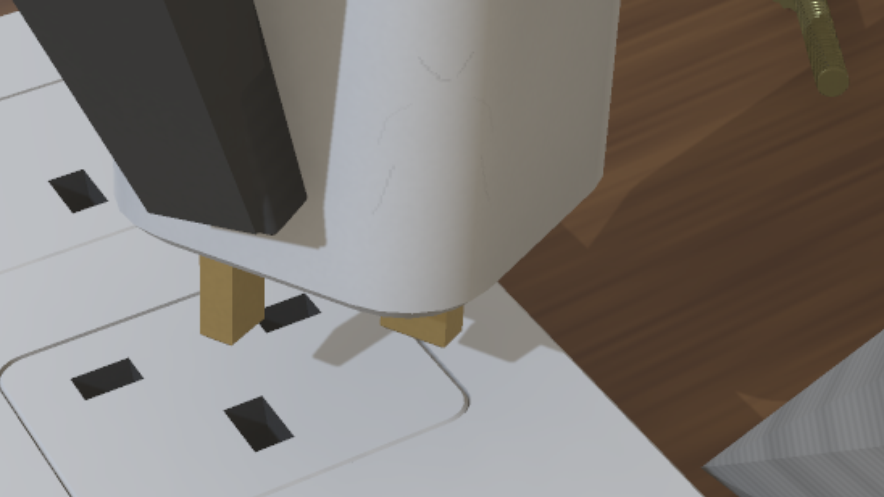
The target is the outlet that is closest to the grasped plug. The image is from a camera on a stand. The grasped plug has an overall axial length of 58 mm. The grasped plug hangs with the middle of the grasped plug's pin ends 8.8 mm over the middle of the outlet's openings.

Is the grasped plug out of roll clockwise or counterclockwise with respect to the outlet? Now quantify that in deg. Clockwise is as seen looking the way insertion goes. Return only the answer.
counterclockwise, 34°

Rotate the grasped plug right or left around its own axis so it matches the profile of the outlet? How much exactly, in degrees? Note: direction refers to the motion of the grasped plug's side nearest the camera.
left, 34°

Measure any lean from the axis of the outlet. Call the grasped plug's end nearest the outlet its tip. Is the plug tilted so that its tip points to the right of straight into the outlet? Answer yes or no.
no

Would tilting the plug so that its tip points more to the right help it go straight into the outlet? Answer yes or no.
yes

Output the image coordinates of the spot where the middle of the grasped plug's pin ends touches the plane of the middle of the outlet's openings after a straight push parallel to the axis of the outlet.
(370, 373)

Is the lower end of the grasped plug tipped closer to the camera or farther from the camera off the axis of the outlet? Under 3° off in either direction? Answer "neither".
neither

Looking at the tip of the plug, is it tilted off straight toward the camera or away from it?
Toward

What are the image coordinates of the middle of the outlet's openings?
(231, 388)

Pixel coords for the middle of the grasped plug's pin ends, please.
(361, 310)

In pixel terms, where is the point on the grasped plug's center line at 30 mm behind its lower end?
(370, 67)

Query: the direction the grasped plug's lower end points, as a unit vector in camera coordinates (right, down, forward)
[-0.12, 0.81, 0.58]

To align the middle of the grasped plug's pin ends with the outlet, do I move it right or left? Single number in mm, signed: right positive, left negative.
-15.5
